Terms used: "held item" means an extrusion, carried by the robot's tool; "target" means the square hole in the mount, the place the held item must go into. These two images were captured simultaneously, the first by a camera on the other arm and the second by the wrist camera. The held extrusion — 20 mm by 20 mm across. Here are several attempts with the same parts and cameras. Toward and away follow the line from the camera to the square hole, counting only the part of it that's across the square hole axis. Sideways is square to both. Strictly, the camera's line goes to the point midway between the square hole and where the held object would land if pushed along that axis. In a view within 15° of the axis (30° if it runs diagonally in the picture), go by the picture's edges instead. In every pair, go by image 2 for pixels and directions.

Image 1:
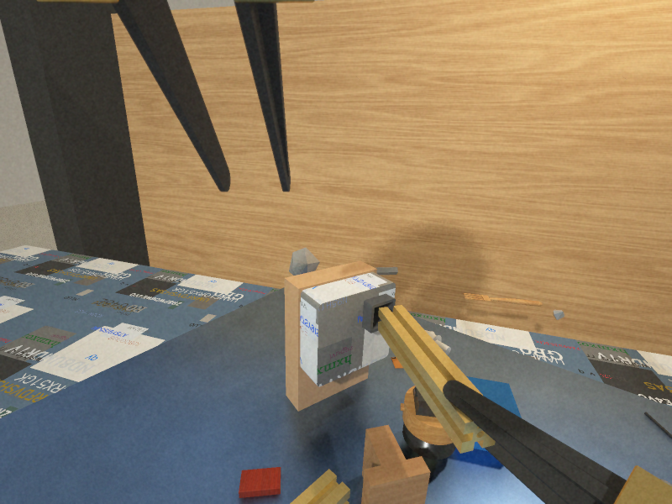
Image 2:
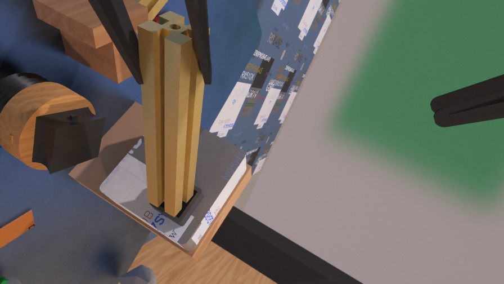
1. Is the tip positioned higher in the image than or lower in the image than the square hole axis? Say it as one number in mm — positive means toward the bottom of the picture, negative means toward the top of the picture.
+2.7

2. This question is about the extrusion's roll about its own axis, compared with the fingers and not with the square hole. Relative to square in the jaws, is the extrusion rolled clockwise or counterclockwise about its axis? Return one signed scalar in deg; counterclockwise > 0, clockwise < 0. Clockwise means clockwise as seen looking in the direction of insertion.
-27

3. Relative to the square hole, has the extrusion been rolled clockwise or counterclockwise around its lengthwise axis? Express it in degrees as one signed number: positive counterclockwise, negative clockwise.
+2

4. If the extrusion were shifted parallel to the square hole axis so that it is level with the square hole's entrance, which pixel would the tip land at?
[172, 200]

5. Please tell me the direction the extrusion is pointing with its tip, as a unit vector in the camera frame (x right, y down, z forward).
[-0.18, 0.70, 0.69]

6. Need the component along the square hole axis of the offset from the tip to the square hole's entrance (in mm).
4.7

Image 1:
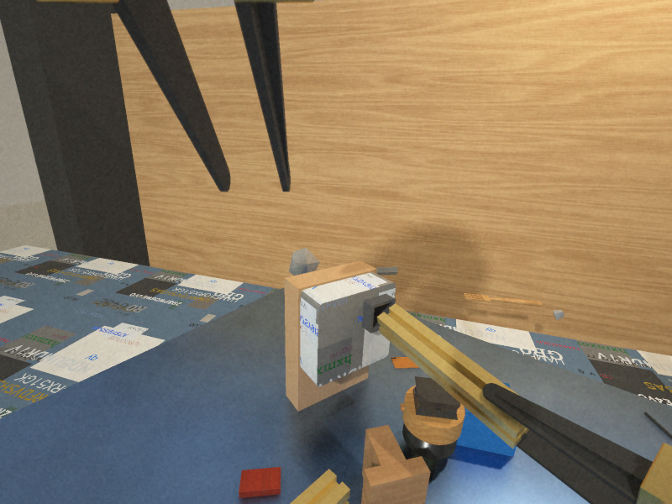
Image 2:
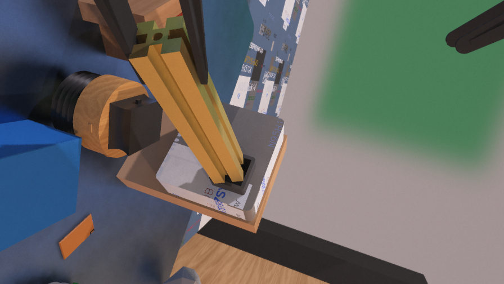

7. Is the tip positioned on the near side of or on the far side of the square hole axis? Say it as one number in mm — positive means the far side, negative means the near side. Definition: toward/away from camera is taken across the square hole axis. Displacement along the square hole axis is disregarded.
-1.0

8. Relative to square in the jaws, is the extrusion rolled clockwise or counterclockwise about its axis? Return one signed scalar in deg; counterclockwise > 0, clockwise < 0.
+1

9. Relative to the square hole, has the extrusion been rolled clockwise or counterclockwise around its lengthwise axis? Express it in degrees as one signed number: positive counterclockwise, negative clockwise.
+22

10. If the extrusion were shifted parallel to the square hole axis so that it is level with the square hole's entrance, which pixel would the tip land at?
[229, 170]

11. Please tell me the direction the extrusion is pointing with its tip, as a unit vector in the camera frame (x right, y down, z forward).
[0.18, 0.50, 0.85]

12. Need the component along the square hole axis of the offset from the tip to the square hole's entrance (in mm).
3.2

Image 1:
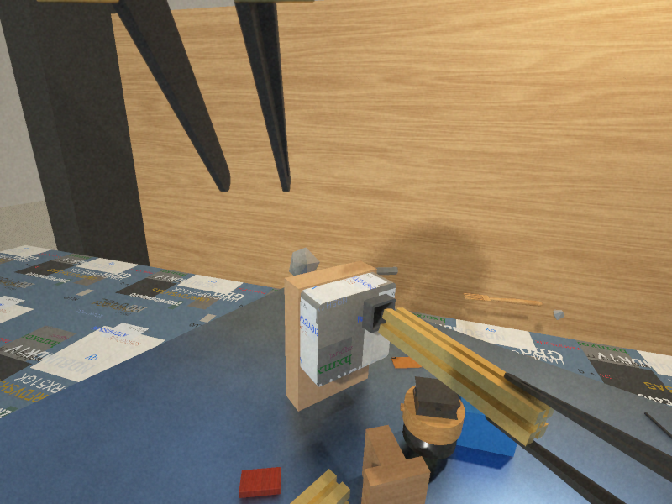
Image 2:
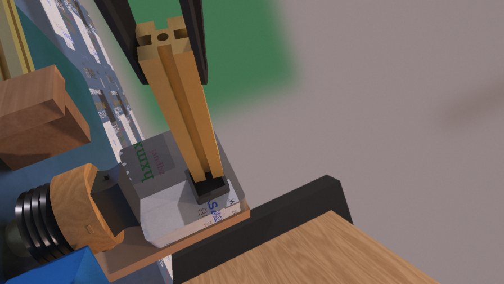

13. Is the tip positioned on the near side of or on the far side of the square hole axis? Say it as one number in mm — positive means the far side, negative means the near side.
+3.6

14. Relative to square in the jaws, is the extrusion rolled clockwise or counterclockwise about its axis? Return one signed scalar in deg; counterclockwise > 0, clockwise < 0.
+14

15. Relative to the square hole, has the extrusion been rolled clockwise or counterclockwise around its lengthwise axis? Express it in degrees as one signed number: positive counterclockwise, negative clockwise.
-11

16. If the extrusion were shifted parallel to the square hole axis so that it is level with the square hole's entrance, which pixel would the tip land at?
[209, 172]

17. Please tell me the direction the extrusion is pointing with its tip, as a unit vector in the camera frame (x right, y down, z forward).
[0.02, 0.49, 0.87]

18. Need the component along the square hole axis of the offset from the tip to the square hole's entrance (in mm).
12.0

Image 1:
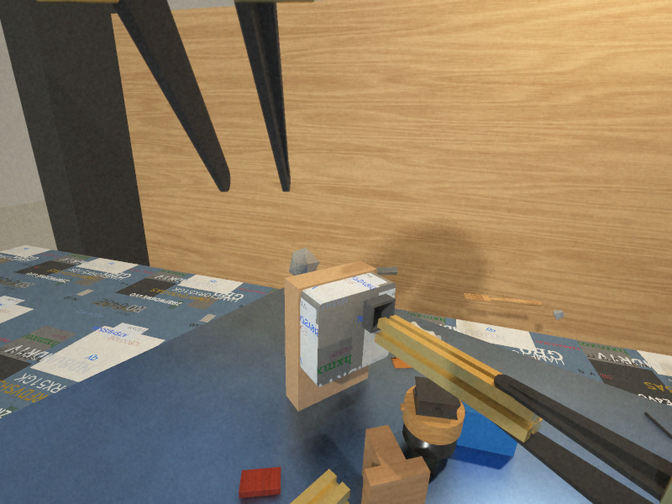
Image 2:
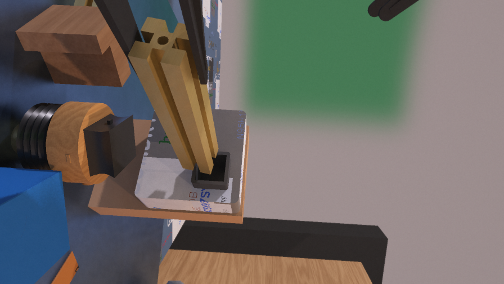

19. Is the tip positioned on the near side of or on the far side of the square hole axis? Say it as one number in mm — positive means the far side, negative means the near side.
+5.7

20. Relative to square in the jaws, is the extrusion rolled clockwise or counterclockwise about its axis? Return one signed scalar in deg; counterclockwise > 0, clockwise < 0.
-13

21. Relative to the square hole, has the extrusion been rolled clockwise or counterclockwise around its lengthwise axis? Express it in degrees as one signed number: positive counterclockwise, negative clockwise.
-9

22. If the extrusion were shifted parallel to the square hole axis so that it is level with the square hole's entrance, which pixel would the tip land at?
[202, 162]

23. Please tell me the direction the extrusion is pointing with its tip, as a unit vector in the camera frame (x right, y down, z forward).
[-0.02, 0.43, 0.90]

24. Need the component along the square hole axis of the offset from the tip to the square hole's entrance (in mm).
7.1

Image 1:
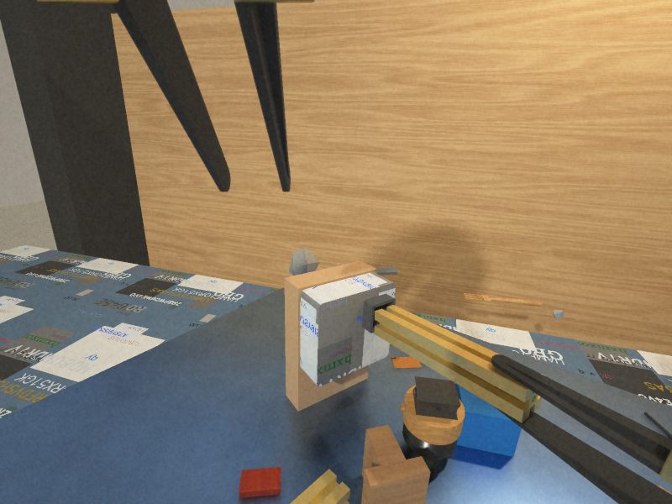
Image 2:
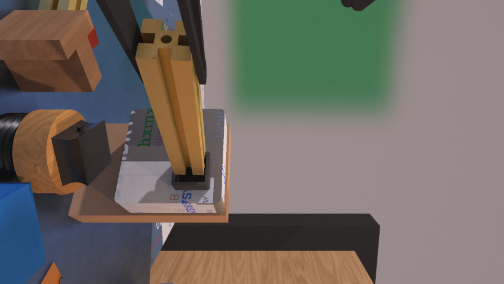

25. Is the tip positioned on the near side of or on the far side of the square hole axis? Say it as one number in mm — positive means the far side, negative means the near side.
+2.8

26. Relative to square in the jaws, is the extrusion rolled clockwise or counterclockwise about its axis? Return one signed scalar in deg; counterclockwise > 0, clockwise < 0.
0

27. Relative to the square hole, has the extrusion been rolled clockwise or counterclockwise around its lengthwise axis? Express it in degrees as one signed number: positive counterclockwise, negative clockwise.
0

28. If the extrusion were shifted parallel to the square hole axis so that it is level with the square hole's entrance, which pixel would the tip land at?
[191, 163]

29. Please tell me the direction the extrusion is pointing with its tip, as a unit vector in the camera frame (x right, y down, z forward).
[-0.09, 0.45, 0.89]

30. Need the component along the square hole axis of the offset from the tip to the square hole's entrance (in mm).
4.6

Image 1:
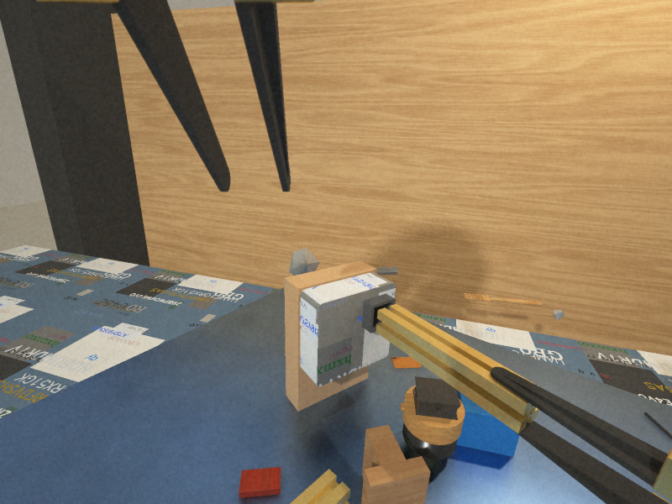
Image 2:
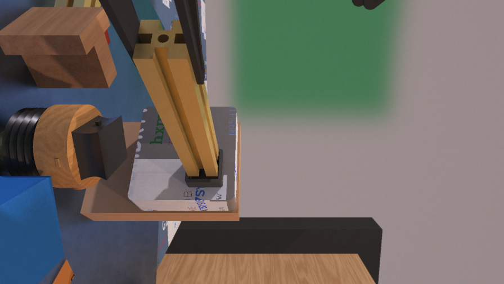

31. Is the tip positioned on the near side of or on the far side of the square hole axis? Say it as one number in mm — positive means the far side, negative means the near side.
0.0

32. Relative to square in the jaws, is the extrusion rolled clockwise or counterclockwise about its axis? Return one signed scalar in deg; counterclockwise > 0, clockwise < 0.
0

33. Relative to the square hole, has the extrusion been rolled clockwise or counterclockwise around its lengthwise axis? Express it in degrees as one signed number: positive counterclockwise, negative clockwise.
0

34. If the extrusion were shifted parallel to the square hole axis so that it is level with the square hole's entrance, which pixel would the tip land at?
[204, 165]

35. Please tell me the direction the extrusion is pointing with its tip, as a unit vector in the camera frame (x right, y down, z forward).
[0.00, 0.46, 0.89]

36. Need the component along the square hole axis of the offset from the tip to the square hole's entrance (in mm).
3.8
